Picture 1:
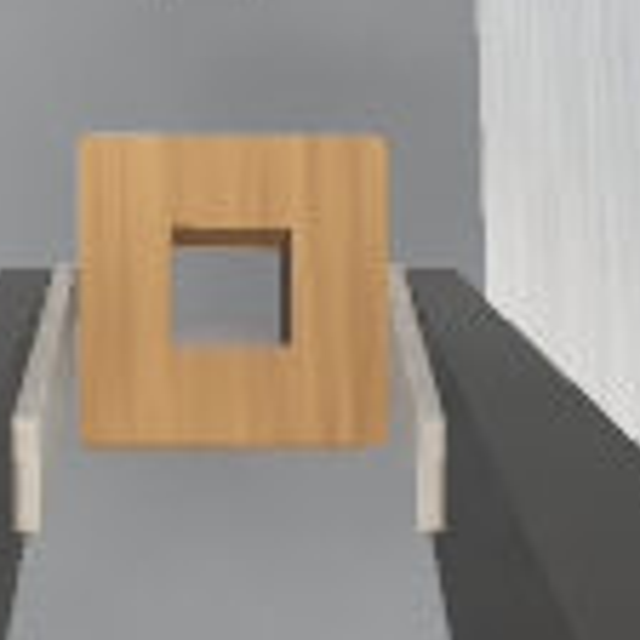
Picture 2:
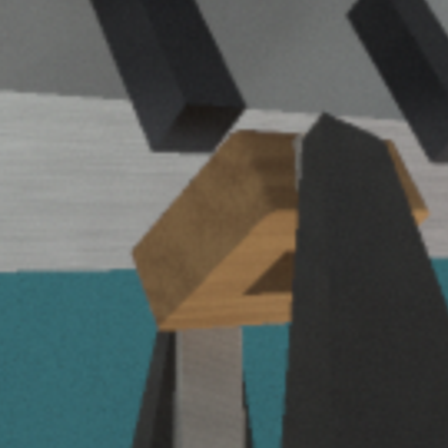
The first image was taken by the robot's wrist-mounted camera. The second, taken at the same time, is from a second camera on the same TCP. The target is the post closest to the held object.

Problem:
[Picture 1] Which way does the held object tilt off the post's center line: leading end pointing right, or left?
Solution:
Left
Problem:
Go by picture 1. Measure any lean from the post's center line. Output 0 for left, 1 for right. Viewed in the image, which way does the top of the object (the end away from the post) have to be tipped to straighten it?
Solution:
0
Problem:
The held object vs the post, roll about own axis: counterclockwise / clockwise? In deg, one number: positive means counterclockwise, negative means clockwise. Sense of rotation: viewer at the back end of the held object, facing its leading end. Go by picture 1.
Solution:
-1
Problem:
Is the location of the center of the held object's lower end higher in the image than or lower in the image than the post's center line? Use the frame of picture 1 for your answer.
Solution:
Higher
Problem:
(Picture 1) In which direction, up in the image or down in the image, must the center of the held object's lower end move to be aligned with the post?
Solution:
Down
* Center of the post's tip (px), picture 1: (220, 371)
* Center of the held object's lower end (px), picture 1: (224, 302)
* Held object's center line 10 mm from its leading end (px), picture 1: (231, 287)
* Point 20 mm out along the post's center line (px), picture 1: (225, 352)
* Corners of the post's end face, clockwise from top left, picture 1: (169, 321), (270, 320), (272, 421), (170, 423)
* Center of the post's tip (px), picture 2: (199, 130)
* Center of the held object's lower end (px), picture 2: (261, 196)
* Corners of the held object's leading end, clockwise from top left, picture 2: (234, 126), (396, 138), (283, 251), (126, 253)
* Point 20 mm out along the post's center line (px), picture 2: (259, 264)
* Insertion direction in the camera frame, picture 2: [-0.35, -0.75, 0.56]
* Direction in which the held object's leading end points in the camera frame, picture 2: [-0.33, -0.77, 0.54]
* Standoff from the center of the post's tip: 10.0 mm
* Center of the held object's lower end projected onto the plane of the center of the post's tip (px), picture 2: (232, 133)
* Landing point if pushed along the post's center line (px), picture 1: (221, 314)
